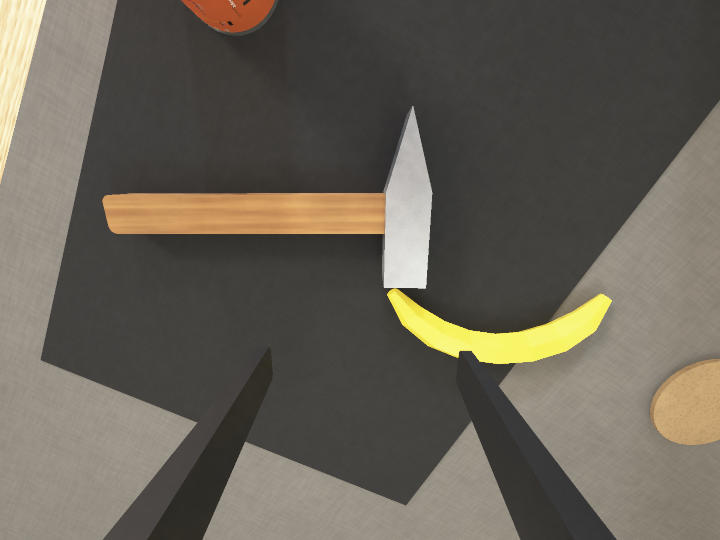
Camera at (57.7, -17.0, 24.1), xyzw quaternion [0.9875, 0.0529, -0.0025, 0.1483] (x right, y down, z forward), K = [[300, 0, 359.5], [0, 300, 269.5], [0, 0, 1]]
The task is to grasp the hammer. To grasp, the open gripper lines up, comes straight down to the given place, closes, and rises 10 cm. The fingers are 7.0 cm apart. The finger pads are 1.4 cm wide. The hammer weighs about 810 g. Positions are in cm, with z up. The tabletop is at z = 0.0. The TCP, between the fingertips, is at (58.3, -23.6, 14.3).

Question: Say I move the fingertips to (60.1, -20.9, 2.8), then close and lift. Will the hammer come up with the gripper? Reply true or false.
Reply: true
